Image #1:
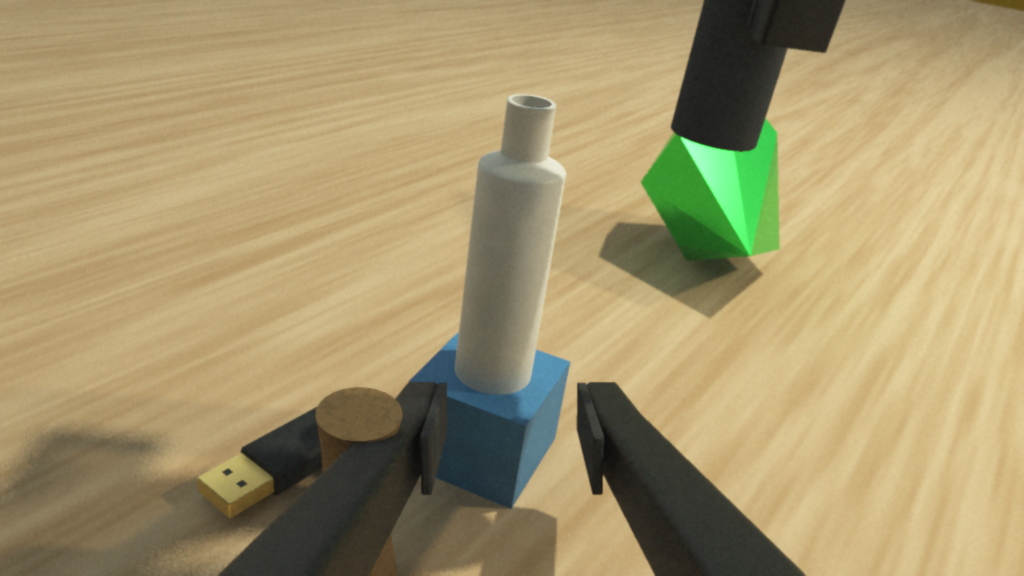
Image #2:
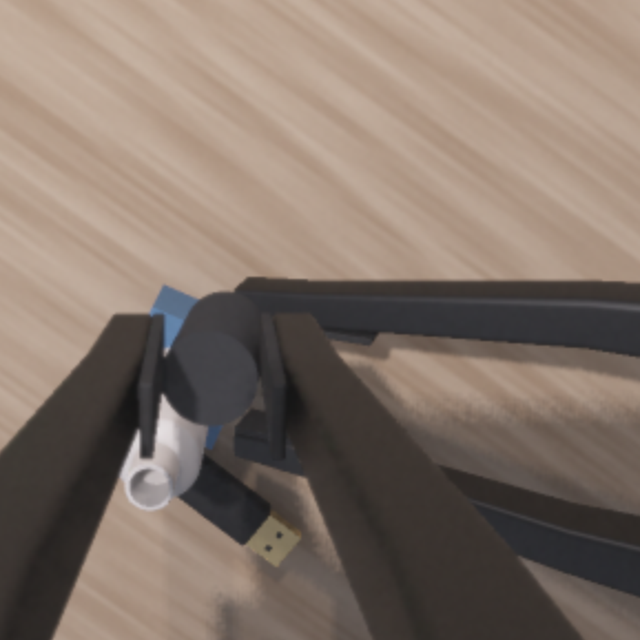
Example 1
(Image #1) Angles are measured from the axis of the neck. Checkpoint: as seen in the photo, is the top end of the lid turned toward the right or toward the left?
right
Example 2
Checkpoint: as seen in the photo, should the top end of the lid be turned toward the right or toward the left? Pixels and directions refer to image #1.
left
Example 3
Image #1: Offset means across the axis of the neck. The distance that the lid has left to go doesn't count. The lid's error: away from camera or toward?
Toward the camera.
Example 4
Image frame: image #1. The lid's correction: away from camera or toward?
Away from the camera.
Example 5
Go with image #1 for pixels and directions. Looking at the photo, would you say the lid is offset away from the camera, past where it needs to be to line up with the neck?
No
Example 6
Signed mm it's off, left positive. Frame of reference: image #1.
-36.2 mm
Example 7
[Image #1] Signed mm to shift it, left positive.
36.2 mm
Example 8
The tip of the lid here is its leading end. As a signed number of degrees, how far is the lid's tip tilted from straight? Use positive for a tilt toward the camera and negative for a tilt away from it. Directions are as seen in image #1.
+2°
